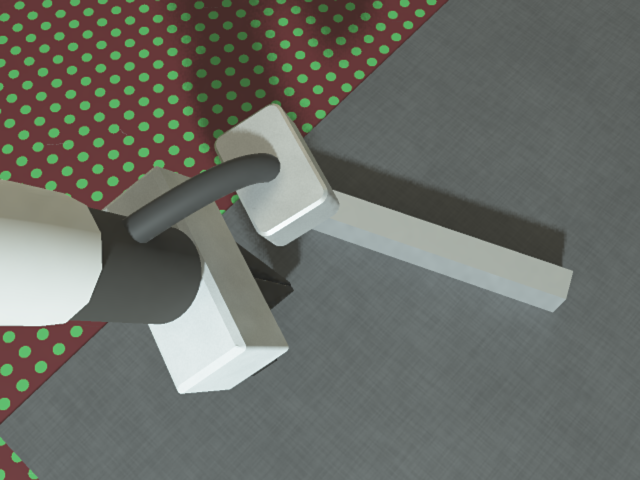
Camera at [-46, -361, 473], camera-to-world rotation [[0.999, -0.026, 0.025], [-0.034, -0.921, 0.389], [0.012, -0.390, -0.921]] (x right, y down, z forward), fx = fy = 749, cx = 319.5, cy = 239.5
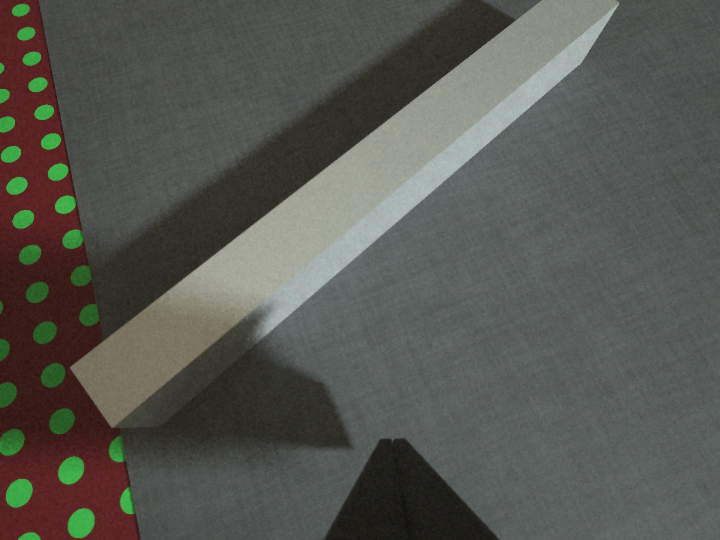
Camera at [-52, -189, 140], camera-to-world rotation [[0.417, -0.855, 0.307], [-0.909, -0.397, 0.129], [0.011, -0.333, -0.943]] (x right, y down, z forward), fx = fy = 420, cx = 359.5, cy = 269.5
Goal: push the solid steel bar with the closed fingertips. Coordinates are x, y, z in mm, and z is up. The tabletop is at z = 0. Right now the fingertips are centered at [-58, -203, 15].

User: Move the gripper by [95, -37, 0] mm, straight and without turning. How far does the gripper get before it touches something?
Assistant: All the way

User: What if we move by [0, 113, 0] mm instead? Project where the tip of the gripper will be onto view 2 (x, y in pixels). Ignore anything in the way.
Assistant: [53, 294]

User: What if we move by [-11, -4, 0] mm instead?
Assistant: [388, 512]

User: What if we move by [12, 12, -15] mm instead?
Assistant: [367, 404]

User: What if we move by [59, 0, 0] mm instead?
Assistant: [465, 276]

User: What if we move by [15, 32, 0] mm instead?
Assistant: [310, 359]
